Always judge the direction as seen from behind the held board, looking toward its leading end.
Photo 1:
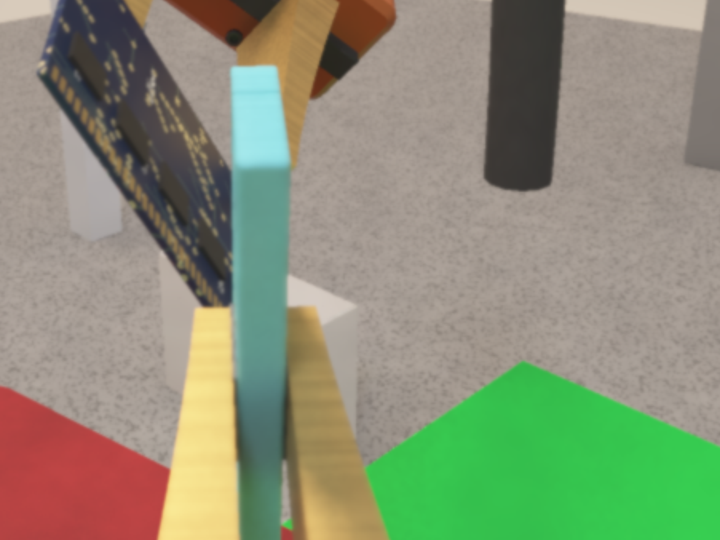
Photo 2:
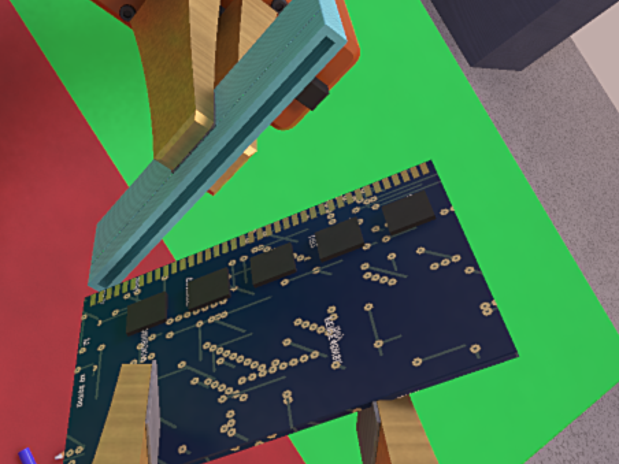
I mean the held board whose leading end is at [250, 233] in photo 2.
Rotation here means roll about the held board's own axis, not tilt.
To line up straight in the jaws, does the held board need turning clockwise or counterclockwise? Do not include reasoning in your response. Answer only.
clockwise
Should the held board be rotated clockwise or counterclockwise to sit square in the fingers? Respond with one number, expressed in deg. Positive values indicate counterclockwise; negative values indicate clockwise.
-24.8
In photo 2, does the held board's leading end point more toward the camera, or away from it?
away
